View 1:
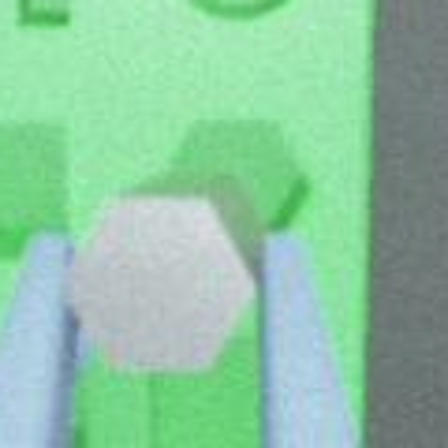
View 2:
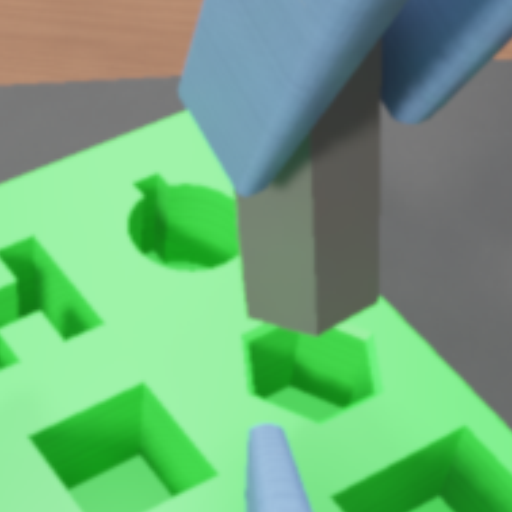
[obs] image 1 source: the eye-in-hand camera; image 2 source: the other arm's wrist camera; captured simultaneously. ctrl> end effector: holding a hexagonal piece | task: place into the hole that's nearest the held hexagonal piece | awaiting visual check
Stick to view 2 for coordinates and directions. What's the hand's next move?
Tilt the hexagonal piece's tail end 10° right and 3° to the near side, pivoting on its leading end. Shift the hexagonal piece 0.26 cm right and 0.49 cm to the far side. Then slide it straight in.
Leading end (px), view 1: (196, 243)
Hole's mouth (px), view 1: (237, 191)
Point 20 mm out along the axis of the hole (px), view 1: (238, 228)
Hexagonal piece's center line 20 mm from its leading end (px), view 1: (178, 261)
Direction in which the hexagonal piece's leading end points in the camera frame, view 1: [0.08, -0.13, 0.99]
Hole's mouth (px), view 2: (311, 363)
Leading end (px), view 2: (308, 285)
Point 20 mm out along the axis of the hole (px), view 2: (331, 267)
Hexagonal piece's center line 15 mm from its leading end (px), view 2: (304, 195)
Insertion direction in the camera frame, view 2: [-0.04, 0.58, 0.82]
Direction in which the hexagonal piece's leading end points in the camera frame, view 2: [0.12, 0.65, 0.75]
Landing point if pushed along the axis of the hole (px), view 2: (289, 385)
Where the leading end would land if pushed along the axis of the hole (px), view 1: (198, 203)
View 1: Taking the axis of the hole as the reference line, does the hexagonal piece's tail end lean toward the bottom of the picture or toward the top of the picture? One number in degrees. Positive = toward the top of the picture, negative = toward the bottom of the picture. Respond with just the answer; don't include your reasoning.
9
